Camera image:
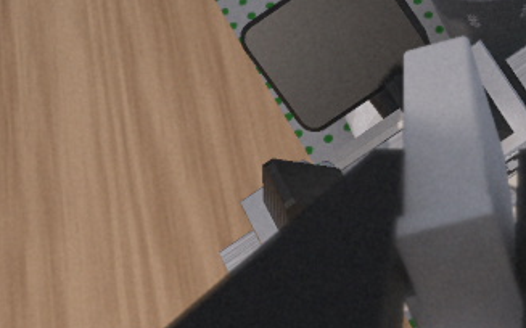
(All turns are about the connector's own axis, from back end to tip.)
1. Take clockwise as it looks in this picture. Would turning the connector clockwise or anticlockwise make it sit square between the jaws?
clockwise
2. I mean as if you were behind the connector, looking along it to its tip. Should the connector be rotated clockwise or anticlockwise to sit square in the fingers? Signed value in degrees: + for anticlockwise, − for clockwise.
-15.3
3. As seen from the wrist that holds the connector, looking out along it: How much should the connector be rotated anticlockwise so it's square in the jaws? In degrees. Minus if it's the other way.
-15.3
